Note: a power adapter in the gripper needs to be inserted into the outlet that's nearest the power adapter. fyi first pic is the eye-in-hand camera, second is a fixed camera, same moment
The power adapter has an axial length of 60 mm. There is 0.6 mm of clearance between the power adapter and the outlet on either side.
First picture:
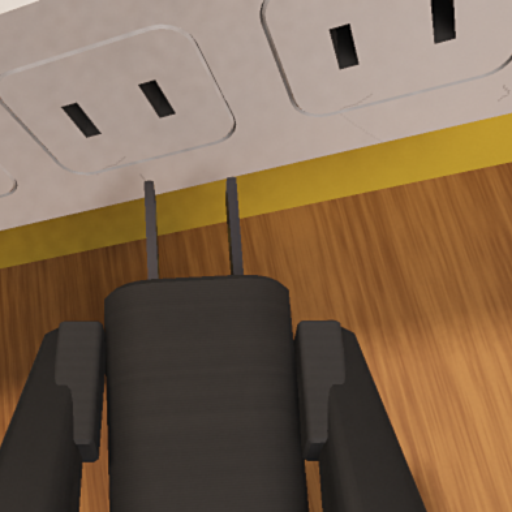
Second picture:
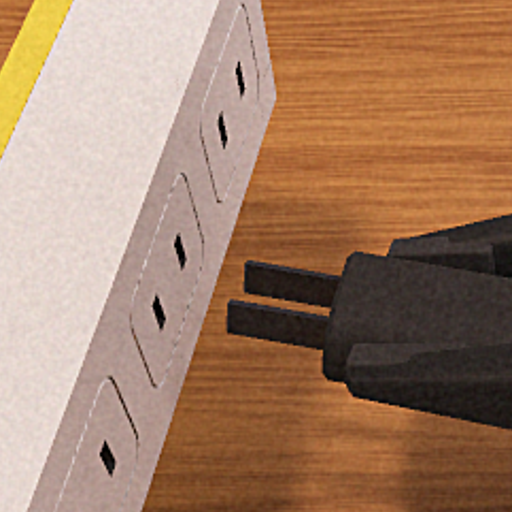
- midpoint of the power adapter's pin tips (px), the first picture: (190, 188)
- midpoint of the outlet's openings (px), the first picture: (118, 110)
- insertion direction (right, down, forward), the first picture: [-0.01, -0.95, 0.31]
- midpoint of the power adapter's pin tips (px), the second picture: (236, 295)
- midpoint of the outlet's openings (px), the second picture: (169, 281)
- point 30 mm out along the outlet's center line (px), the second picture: (345, 306)
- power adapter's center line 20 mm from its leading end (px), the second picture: (347, 315)
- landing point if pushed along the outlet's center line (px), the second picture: (193, 289)
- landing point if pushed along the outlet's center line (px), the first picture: (190, 146)

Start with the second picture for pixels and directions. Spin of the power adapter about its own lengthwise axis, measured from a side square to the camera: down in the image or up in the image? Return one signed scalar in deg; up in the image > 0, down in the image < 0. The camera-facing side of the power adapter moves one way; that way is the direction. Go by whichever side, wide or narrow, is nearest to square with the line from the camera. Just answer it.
-36

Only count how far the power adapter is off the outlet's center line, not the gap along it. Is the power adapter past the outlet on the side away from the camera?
Yes

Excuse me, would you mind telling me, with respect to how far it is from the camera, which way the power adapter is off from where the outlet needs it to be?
Too far from the camera

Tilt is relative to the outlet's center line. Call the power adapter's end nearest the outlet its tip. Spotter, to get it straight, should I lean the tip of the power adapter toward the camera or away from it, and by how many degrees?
Away from the camera, 5°

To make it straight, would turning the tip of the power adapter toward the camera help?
No

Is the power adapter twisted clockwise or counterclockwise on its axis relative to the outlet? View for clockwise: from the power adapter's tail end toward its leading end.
clockwise

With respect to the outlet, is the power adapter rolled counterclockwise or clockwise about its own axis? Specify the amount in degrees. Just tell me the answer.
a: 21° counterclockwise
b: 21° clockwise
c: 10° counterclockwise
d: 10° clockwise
b
